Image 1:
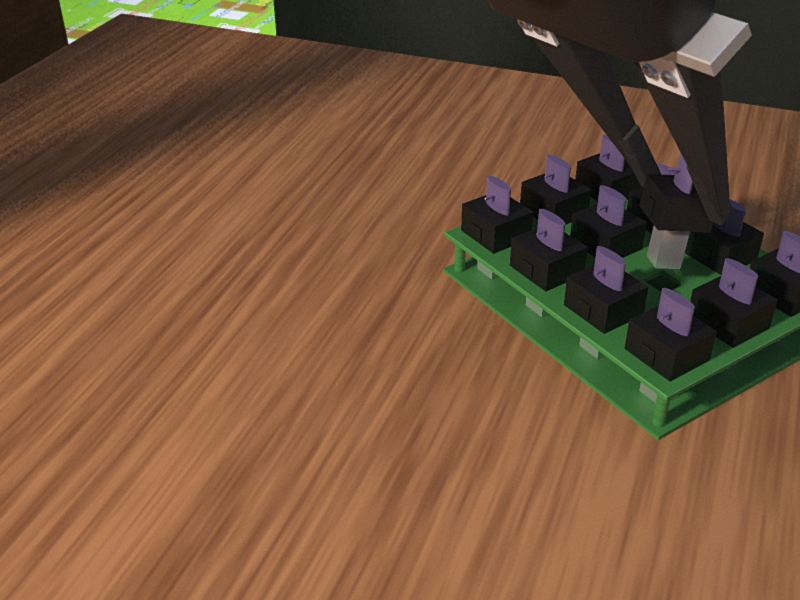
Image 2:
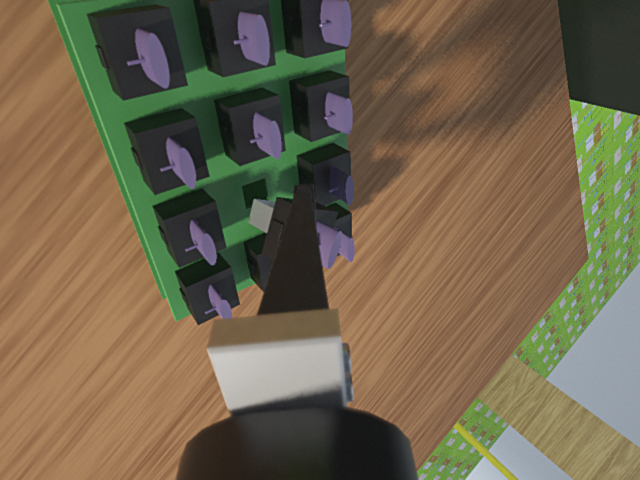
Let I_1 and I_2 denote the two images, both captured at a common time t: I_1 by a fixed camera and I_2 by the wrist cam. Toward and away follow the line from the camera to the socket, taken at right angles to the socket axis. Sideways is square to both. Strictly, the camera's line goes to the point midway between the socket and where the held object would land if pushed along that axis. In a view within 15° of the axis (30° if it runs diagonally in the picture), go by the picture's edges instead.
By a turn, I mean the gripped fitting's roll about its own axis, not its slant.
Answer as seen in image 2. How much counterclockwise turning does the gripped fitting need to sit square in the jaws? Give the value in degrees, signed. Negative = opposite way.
29.2

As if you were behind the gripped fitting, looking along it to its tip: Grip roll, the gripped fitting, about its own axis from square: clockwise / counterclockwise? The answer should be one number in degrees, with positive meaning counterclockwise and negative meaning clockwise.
-29.2
